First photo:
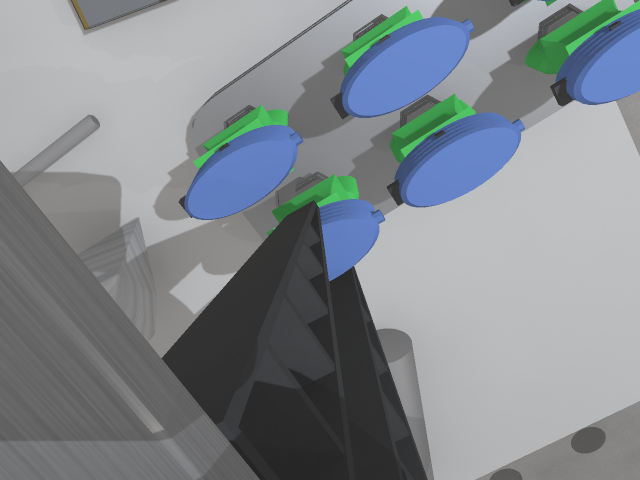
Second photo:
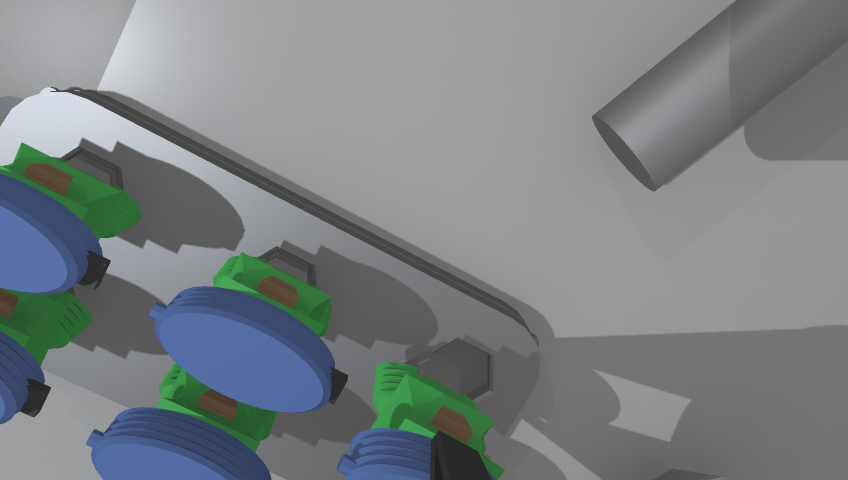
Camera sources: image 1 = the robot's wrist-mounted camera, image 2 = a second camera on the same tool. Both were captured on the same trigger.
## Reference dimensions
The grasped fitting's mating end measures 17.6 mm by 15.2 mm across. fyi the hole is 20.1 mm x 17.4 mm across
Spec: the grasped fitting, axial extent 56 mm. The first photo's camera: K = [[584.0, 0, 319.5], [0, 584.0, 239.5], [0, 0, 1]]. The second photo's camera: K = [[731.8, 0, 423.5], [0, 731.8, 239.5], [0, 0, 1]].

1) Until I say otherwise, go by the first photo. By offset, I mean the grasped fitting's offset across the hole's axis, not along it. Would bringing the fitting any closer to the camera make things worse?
Yes

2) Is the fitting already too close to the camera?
Yes

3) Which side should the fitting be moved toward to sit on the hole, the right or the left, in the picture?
left

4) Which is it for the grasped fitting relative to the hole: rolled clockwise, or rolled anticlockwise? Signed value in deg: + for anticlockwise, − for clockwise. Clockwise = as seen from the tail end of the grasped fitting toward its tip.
-2

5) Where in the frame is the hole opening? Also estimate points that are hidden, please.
(301, 204)

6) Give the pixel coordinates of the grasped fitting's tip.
(318, 194)

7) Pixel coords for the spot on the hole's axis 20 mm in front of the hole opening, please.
(301, 225)

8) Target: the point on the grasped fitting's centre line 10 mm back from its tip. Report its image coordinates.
(318, 203)

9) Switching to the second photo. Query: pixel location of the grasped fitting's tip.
(427, 379)

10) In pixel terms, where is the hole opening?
(458, 375)

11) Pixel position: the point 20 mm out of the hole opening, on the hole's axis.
(465, 410)

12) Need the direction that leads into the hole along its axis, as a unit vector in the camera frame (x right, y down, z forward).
[-0.04, -0.24, 0.97]

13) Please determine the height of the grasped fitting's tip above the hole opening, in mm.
7.0 mm

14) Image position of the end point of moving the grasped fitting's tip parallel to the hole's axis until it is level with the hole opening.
(426, 368)

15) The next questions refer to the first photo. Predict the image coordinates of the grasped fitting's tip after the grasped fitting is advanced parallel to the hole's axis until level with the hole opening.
(317, 187)

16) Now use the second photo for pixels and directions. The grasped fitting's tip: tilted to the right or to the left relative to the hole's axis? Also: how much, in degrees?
Right, 2 degrees

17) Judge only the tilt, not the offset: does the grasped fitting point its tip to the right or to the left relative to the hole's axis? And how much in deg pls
Right, 2 degrees
